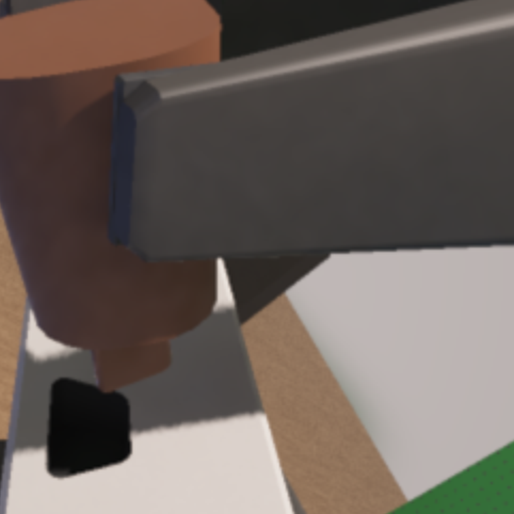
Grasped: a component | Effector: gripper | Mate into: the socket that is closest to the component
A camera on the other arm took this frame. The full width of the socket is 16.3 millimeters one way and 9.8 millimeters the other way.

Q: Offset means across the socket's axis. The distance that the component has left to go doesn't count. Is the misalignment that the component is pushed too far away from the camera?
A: Yes
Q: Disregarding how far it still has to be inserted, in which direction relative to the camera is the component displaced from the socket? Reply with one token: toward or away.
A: away
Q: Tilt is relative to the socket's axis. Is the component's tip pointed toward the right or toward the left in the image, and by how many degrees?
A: Toward the right, 10°
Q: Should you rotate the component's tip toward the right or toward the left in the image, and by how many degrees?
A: Toward the left, 10°
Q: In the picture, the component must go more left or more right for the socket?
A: More left
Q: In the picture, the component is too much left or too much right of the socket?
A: Too much right
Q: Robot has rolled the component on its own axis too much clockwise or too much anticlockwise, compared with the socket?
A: anticlockwise
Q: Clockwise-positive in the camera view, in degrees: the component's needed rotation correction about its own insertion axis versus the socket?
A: 2°
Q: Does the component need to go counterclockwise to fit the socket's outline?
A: No
